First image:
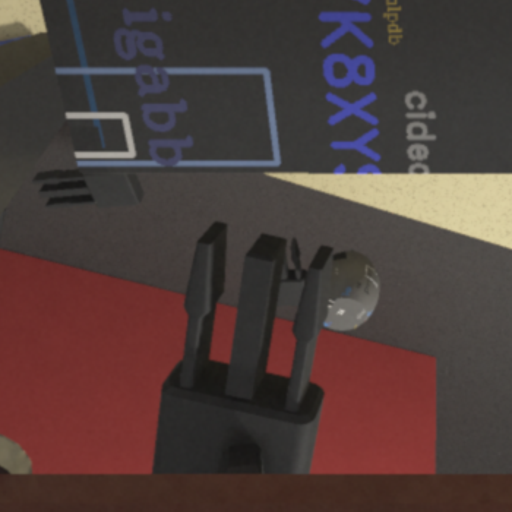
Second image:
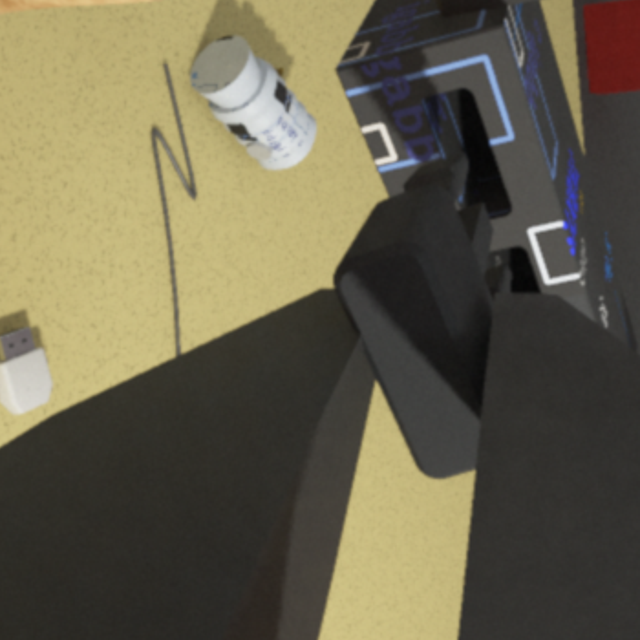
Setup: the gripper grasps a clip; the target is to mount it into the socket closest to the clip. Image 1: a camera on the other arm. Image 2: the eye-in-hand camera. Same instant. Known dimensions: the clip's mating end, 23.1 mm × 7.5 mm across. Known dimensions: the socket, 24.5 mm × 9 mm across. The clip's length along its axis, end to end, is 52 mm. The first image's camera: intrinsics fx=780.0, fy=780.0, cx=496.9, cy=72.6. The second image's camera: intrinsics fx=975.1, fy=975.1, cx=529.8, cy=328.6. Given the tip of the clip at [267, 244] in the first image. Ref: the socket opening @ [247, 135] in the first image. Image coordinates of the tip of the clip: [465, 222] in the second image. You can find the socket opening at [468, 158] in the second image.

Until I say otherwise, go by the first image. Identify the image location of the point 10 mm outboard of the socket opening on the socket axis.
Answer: [255, 190]

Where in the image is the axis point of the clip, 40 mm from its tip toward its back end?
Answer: [237, 438]

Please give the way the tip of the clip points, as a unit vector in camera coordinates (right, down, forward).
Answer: [0.22, -0.93, -0.28]

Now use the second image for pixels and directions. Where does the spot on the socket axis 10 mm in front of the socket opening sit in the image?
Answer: [461, 187]

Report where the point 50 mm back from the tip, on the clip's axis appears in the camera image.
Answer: [424, 362]

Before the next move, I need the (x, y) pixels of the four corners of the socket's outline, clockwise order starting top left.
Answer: [418, 98], [471, 85], [515, 214], [466, 225]

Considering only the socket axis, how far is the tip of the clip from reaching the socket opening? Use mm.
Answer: 20 mm

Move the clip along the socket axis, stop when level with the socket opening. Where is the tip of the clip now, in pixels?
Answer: [478, 163]

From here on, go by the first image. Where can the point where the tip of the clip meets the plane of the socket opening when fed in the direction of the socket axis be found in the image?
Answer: [252, 139]

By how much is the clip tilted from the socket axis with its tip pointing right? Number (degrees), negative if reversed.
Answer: 14

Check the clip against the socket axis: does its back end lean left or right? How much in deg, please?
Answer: Left, 14 degrees

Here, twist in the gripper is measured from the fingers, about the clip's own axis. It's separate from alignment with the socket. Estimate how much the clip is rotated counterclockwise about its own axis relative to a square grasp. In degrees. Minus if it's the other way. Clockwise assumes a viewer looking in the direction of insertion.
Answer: 21

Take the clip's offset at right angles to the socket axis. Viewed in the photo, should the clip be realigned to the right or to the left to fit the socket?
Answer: Left

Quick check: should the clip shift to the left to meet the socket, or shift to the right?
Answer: It should shift to the left.

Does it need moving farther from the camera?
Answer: Yes.

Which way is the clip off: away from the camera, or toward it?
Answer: toward

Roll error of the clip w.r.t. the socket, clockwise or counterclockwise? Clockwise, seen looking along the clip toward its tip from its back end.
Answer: Counterclockwise

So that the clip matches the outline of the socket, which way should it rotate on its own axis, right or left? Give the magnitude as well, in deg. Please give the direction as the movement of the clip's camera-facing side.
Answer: Right, 4 degrees
